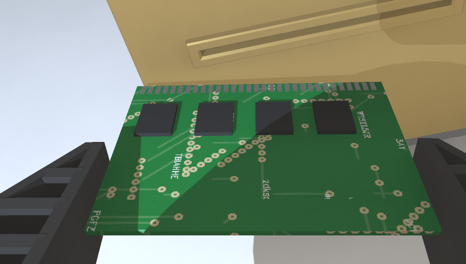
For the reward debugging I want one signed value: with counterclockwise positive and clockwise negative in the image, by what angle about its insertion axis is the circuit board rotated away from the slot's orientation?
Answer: -8°
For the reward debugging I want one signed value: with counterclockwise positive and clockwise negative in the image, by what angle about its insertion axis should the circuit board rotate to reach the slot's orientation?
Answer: 8°
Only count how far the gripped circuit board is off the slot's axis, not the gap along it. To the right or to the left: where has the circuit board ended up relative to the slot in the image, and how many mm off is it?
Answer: To the left, 20.7 mm
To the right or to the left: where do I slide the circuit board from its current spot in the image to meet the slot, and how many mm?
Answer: To the right, 20.7 mm
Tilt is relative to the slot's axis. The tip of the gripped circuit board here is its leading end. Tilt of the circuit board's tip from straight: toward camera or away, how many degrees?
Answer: Away, 10°
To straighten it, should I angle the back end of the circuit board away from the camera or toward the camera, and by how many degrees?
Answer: Away from the camera, 10 degrees
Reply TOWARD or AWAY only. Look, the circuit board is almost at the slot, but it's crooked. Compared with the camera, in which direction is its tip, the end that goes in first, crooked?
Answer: AWAY
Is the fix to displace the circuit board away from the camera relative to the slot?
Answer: No
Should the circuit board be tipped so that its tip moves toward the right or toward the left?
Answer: Its tip should move toward the left.
